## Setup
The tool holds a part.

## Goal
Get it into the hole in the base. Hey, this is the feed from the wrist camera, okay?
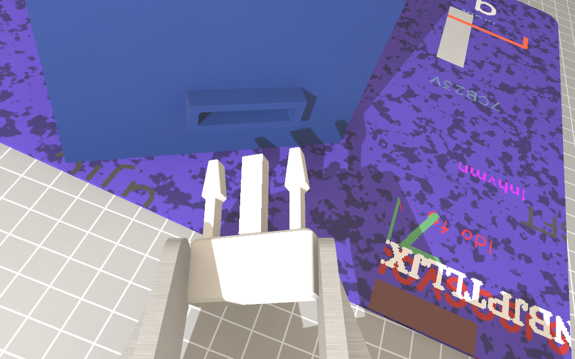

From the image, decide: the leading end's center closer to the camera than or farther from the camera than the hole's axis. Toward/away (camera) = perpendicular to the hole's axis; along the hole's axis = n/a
Closer

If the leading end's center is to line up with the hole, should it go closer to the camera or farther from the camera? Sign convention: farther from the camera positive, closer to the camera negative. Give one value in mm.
+3.4

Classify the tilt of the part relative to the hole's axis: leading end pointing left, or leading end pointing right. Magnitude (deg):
Right, 17 deg

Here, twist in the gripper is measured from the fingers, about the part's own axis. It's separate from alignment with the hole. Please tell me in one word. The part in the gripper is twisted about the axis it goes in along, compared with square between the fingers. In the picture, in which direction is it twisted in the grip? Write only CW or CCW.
CCW

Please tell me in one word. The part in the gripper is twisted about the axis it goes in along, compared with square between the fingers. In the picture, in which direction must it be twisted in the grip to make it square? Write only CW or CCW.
CW

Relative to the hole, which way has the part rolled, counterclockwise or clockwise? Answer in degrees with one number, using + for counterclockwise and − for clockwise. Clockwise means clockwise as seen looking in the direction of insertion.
+32

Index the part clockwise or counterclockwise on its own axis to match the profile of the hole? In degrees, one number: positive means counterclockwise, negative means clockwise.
-32

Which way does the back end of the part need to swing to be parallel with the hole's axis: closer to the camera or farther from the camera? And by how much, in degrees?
Closer, 7 deg

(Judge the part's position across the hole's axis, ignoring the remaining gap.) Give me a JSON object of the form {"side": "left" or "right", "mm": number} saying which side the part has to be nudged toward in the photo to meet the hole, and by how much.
{"side": "right", "mm": 1.9}

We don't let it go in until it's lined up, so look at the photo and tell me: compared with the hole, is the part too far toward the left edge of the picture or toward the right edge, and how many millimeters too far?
Toward the left edge, 1.9 mm

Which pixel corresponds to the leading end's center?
(255, 158)

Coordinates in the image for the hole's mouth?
(248, 116)

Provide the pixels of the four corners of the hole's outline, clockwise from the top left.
(199, 112), (297, 108), (292, 120), (197, 125)

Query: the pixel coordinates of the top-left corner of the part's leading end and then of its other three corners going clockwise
(207, 160), (299, 146), (304, 155), (215, 168)

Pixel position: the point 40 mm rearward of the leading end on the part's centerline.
(252, 272)

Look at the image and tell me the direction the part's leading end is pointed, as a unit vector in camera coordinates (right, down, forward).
[0.00, -0.91, 0.41]

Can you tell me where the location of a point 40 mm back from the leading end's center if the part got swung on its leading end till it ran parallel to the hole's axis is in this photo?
(287, 261)

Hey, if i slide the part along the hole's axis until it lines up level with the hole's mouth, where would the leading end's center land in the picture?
(241, 112)

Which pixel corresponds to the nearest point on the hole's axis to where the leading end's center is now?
(262, 162)
